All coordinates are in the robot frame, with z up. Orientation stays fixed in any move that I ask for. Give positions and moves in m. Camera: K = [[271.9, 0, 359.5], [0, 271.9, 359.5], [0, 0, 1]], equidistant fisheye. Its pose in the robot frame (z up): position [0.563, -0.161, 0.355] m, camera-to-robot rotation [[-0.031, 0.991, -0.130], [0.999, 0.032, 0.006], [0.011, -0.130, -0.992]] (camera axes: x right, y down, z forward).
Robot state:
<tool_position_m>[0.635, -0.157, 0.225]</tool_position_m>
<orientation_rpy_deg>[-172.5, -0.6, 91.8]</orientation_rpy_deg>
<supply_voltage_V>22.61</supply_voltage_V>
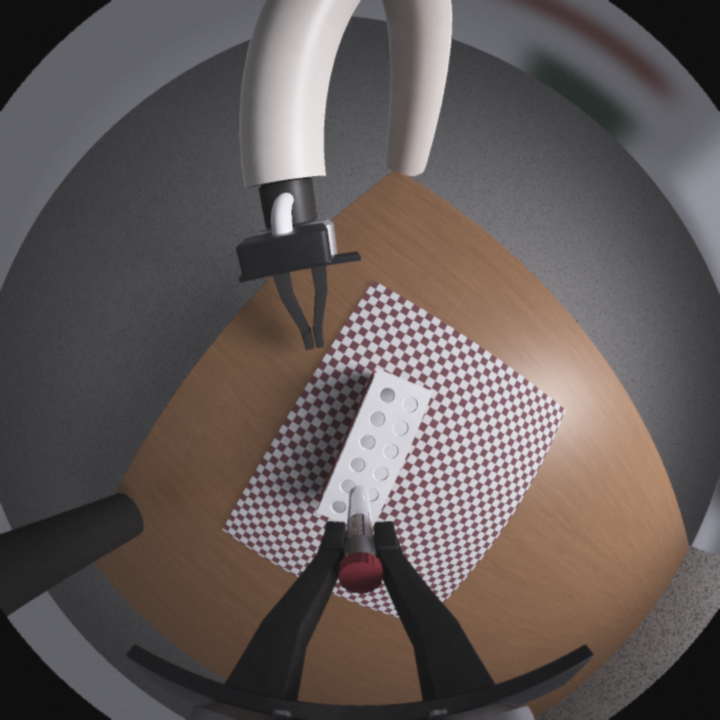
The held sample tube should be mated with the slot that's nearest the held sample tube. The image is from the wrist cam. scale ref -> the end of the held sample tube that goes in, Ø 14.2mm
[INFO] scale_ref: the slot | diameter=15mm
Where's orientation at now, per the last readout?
[-172.5, -0.6, 91.8]

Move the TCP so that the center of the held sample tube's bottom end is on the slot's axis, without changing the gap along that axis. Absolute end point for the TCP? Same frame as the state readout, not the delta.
[0.633, -0.158, 0.225]

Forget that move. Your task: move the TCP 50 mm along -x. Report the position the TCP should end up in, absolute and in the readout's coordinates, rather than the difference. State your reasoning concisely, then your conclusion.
Now at [0.635, -0.157, 0.225]
Move by [-0.050, 0.000, 0.000]
x: 0.635 - 0.050 = 0.585
y: -0.157 + 0.000 = -0.157
z: 0.225 + 0.000 = 0.225
=> [0.585, -0.157, 0.225]
